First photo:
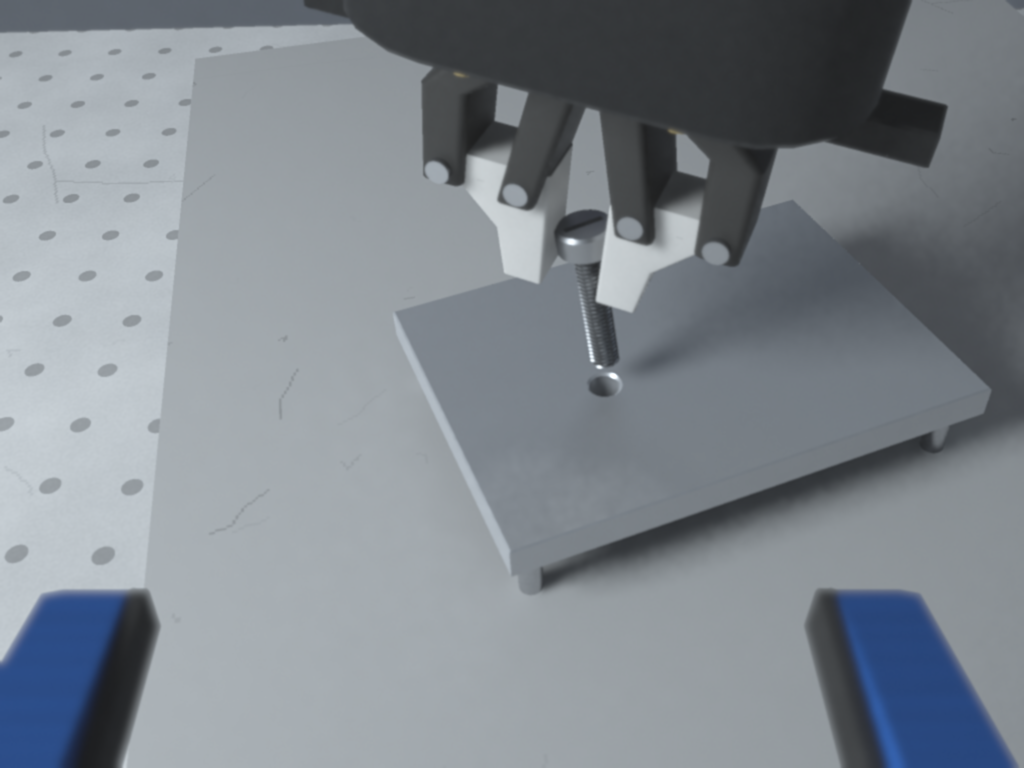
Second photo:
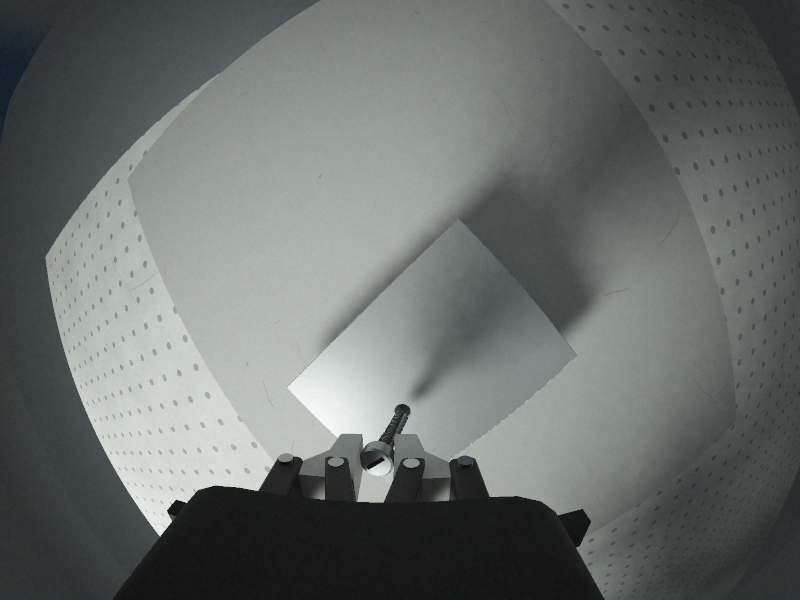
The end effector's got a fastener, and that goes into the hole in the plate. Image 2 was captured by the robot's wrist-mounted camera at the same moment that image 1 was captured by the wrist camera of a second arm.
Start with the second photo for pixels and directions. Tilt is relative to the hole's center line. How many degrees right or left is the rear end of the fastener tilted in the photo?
7° left.
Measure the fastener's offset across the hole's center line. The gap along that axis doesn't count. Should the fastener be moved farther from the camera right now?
Yes
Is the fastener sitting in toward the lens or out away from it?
in
